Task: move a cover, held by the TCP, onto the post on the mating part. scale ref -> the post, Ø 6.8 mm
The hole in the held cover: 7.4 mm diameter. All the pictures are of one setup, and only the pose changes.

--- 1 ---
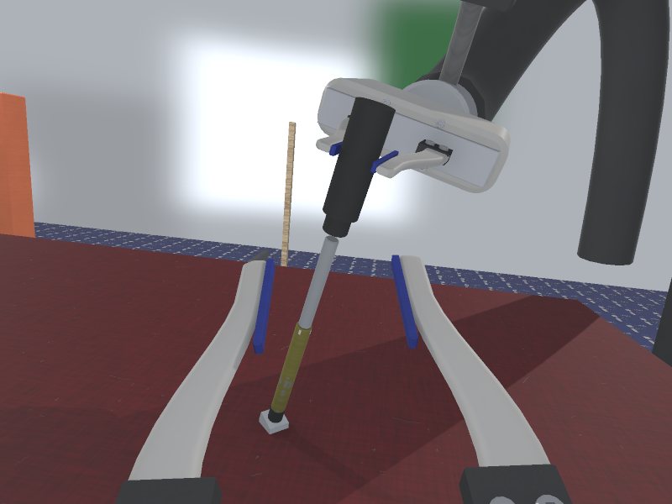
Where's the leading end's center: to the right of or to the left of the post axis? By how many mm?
0.0 mm
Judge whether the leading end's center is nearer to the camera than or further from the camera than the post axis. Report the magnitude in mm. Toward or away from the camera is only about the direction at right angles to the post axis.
0.0 mm
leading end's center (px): x=334, y=231
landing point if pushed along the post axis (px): x=332, y=238

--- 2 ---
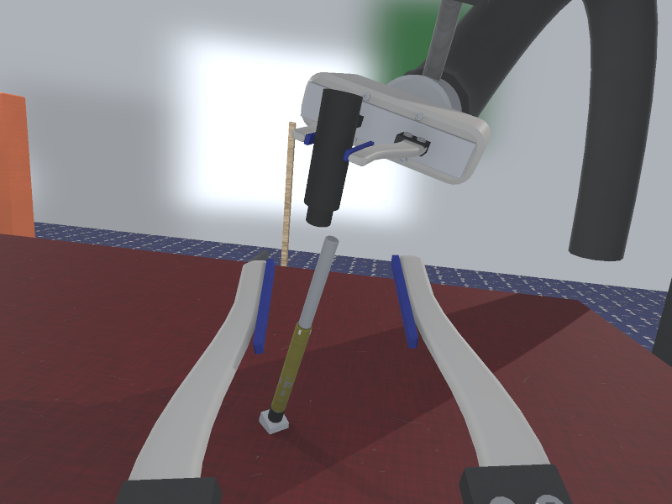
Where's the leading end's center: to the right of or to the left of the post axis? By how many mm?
8.7 mm left
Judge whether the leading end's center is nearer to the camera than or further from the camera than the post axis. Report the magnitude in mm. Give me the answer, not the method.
5.5 mm further
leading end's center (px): x=318, y=222
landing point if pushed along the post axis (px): x=316, y=228

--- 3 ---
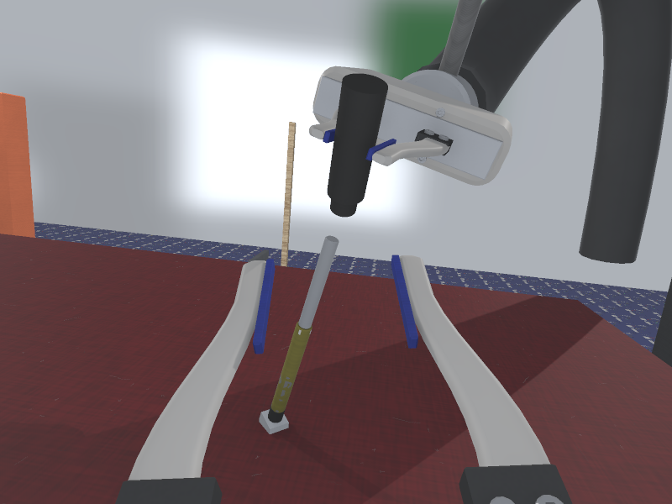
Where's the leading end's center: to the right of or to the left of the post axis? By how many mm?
0.4 mm right
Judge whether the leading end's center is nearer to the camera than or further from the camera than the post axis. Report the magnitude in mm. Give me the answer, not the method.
3.4 mm further
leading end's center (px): x=342, y=208
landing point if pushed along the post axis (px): x=334, y=236

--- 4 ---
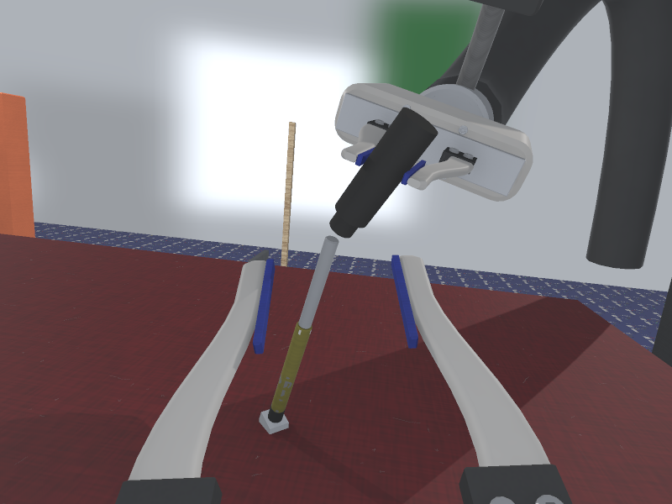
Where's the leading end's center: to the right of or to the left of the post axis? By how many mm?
2.2 mm right
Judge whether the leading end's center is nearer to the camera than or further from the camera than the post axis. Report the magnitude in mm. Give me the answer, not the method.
2.2 mm nearer
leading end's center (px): x=340, y=229
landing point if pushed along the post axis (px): x=336, y=242

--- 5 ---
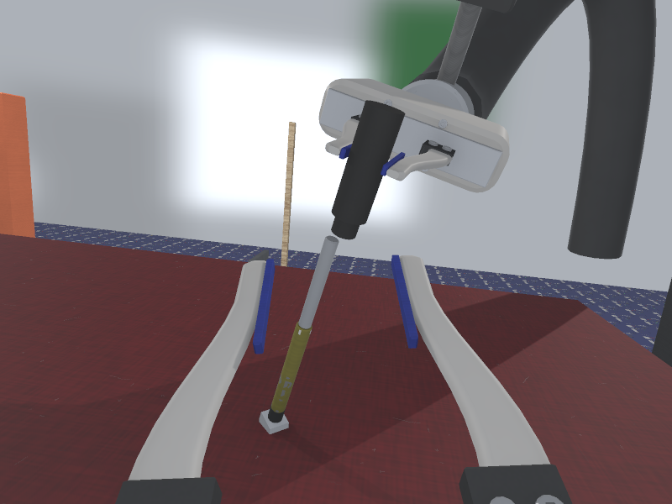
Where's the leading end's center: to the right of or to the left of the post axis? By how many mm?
4.1 mm right
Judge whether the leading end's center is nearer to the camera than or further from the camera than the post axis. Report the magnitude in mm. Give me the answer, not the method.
1.2 mm further
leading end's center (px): x=343, y=233
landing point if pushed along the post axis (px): x=340, y=240

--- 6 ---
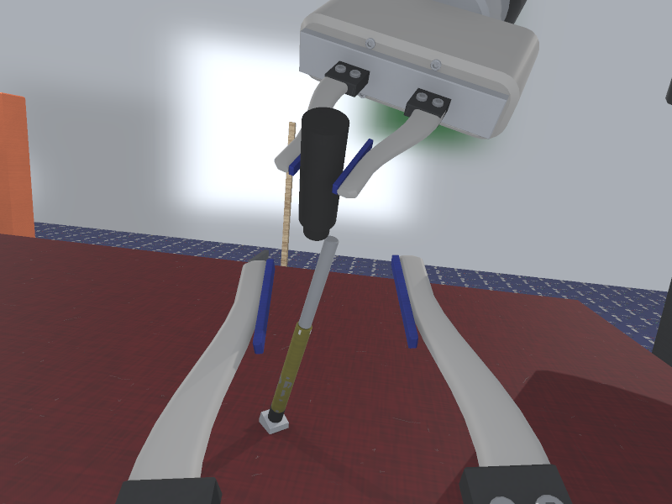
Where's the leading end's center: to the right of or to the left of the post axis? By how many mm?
8.1 mm left
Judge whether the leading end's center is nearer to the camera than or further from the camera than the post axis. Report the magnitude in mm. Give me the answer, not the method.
2.7 mm nearer
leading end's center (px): x=316, y=231
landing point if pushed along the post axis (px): x=314, y=236
